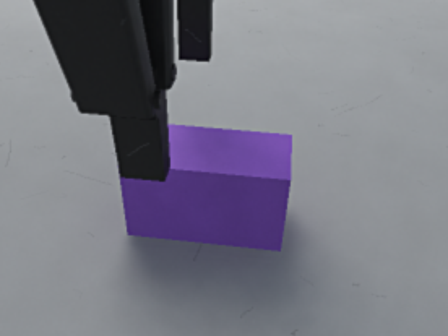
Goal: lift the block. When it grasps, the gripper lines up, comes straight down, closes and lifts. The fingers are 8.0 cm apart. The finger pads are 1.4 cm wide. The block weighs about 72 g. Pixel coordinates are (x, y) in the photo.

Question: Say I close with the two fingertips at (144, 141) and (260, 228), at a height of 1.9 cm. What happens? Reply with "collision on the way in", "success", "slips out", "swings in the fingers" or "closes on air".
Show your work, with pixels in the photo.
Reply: Way in: clear.
The fingers overlap it by 1.8 cm from their tips.
Width at the pads: 5.4 cm
Once gripped, the pads press on it about 10° from head-on.
Weight: about 72 g
Center of mass: (209, 185), 0.3 cm horizontally from the middle of where it's gripped
The pads can hold that.
Answer: success
